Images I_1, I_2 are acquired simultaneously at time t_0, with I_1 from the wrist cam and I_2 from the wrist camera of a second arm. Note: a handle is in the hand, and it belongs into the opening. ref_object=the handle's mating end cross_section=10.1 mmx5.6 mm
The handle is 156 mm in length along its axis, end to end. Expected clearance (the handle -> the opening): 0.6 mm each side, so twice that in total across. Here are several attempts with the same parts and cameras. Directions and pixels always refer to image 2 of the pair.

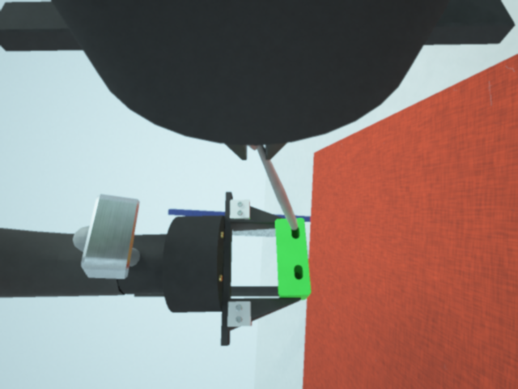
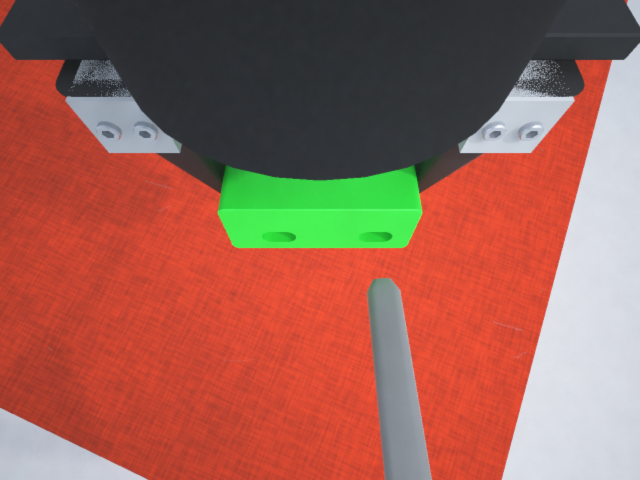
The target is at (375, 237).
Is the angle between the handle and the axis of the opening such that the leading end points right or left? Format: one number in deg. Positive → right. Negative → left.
-2

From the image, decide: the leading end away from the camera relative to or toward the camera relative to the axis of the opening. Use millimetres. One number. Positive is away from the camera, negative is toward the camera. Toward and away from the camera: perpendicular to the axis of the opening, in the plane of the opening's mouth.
-1.3
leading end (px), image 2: (381, 281)
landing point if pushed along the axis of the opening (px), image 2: (377, 235)

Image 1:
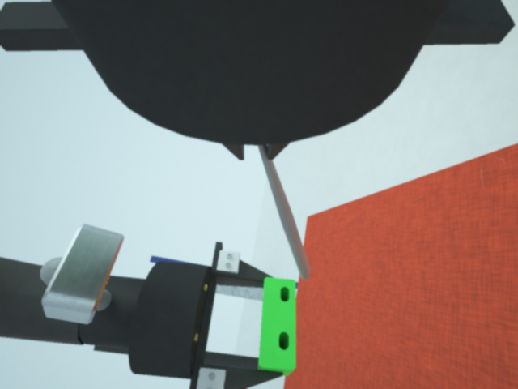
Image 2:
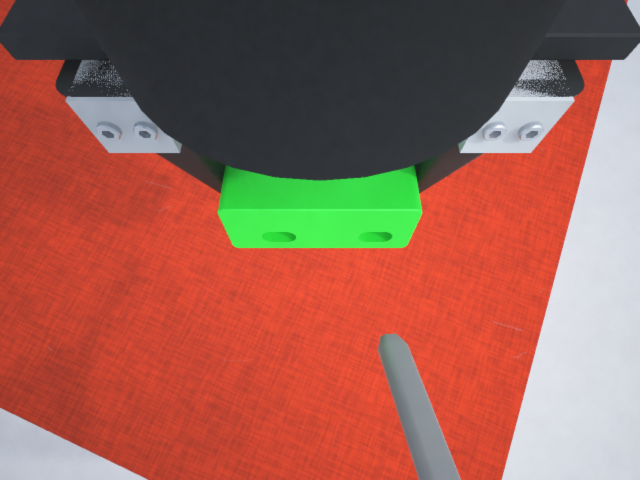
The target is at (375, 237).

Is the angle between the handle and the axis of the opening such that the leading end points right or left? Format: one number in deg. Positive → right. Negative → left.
-13

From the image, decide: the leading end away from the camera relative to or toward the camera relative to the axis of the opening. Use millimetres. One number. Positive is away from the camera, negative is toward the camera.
12.5
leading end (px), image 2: (388, 336)
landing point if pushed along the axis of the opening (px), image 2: (381, 253)

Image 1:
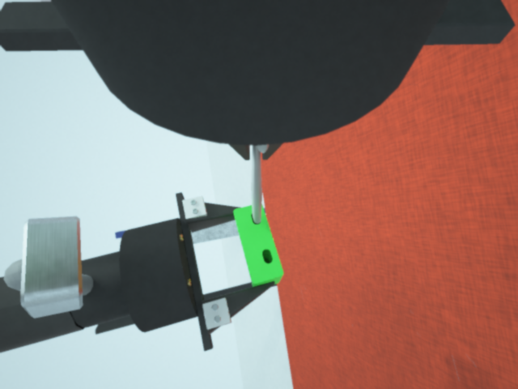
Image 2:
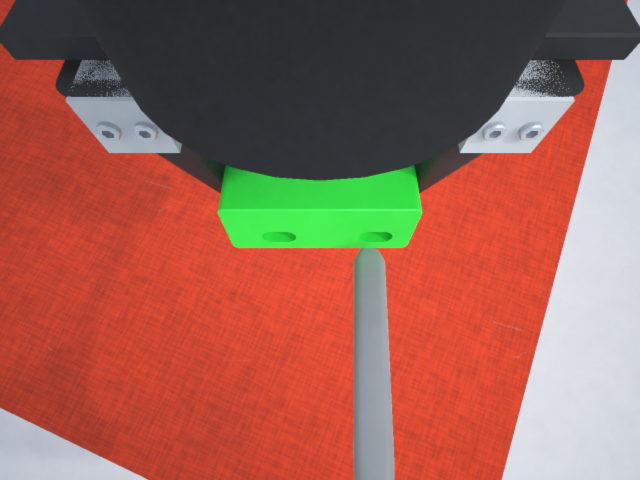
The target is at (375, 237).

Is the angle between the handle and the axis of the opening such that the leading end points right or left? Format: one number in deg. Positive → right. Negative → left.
3

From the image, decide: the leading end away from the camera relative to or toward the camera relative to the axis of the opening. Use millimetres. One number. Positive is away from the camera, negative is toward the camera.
-0.5
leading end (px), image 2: (368, 250)
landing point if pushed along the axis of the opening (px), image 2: (367, 237)

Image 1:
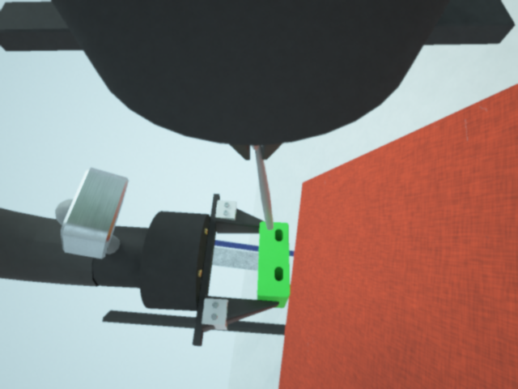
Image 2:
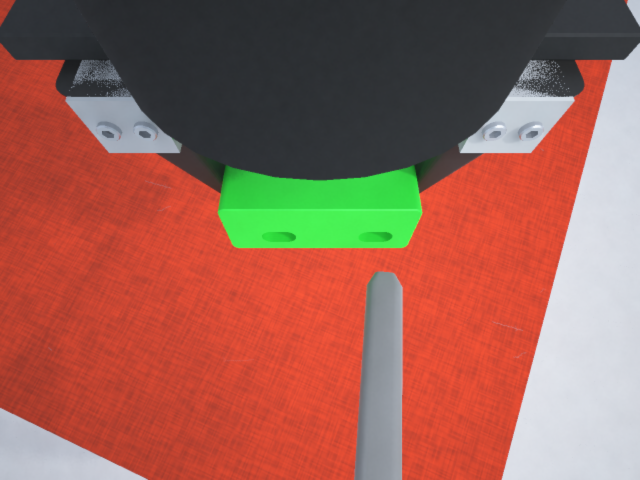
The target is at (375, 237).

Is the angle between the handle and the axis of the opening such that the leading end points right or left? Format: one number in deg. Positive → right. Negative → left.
6

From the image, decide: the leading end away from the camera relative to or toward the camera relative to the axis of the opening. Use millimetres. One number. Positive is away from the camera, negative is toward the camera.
-7.8
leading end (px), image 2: (384, 274)
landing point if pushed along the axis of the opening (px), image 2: (380, 224)
